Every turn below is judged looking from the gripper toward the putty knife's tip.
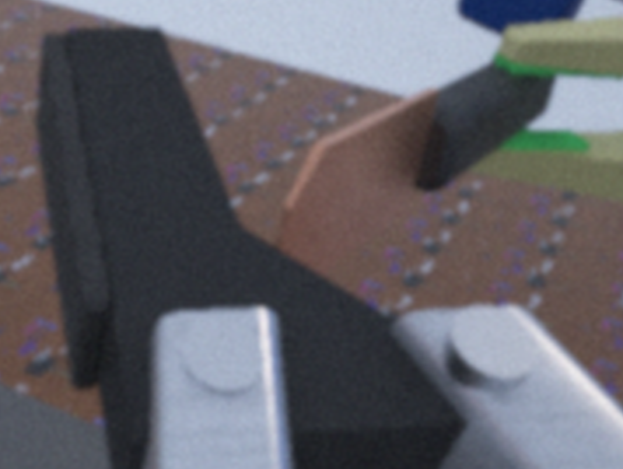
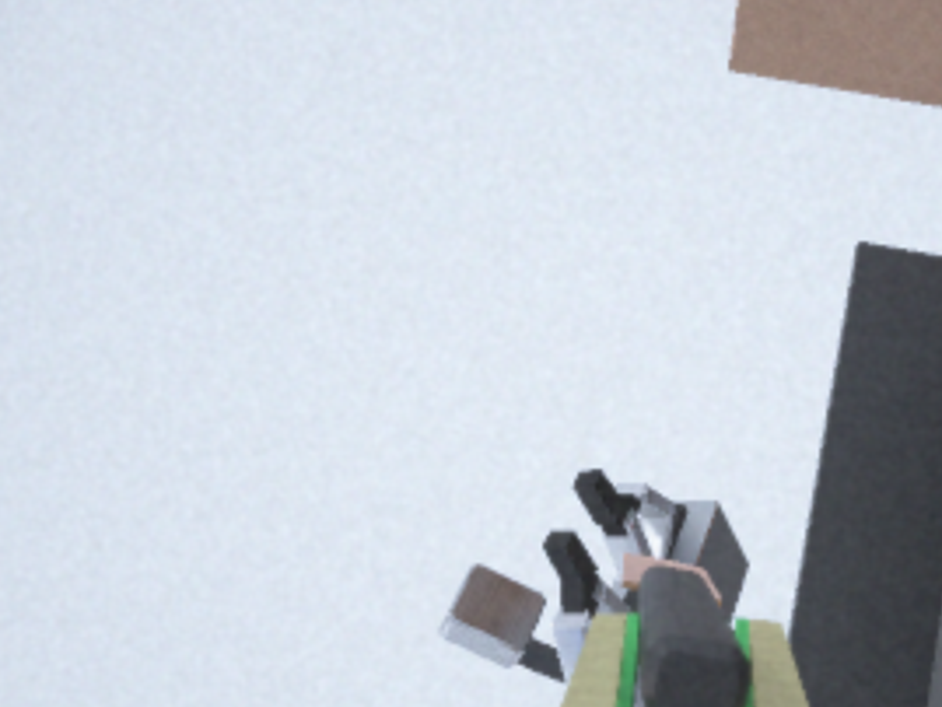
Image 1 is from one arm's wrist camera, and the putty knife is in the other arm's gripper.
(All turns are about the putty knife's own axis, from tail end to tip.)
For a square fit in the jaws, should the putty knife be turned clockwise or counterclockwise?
Counterclockwise
